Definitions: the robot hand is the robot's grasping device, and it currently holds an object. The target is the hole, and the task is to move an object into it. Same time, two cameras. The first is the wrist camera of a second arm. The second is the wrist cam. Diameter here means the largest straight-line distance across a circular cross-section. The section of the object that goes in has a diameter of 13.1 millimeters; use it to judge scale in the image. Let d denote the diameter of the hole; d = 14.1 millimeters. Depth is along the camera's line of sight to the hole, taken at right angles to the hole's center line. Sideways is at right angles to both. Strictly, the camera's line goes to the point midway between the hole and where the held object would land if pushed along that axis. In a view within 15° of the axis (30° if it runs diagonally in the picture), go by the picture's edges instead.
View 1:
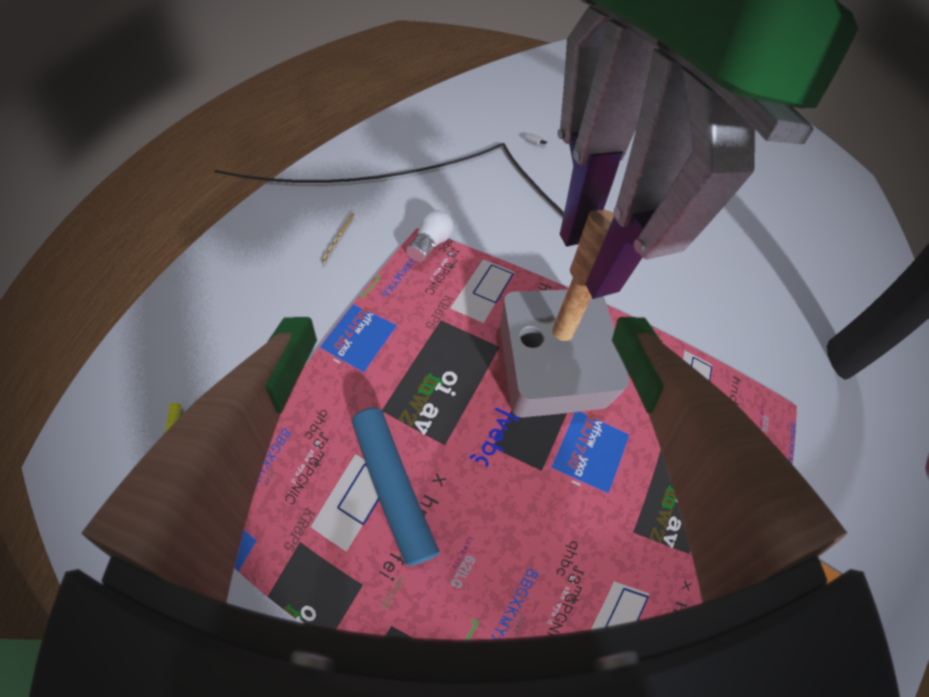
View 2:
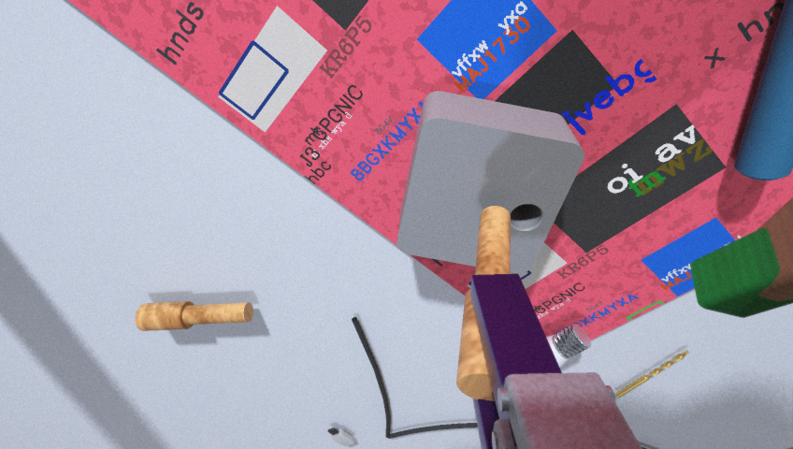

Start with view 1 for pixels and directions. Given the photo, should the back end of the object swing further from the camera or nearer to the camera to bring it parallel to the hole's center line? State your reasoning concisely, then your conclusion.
If it were straight, the object would be seen about 35° from end-on
It's seen about 45° from end-on
Its back end leans 45 - 35 = 10° further from the camera, so its tip points nearer to the camera
Final answer: Nearer

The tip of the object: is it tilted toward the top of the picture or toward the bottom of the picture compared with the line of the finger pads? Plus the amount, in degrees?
13° down

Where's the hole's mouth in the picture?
(531, 336)

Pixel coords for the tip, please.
(562, 332)

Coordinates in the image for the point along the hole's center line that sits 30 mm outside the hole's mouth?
(540, 308)

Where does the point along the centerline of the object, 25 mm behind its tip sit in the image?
(575, 302)

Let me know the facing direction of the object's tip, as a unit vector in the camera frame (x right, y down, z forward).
[-0.09, 0.61, 0.79]

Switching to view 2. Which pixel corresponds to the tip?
(495, 217)

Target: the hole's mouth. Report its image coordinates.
(526, 217)

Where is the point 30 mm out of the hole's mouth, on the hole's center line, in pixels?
(538, 260)

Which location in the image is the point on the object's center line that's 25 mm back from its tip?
(493, 259)

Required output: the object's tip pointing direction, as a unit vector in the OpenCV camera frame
[0.20, -0.68, 0.71]

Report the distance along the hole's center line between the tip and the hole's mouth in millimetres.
9.2 mm

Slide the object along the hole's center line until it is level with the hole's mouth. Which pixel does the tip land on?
(492, 205)

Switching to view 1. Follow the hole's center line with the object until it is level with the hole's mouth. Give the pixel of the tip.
(559, 340)

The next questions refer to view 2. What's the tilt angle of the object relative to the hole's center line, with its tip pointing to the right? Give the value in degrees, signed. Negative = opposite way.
9

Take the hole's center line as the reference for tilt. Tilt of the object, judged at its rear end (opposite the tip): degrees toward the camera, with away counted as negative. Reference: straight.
-5°

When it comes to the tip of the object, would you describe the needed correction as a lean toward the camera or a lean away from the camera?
Away

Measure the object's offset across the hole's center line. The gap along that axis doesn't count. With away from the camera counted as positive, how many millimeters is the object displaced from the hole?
-10.9 mm

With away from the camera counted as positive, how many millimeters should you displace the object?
10.9 mm
